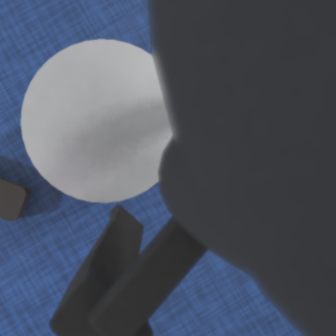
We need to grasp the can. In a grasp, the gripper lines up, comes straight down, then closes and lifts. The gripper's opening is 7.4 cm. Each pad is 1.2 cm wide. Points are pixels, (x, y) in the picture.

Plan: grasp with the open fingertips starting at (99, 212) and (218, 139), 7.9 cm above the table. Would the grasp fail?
Yes.
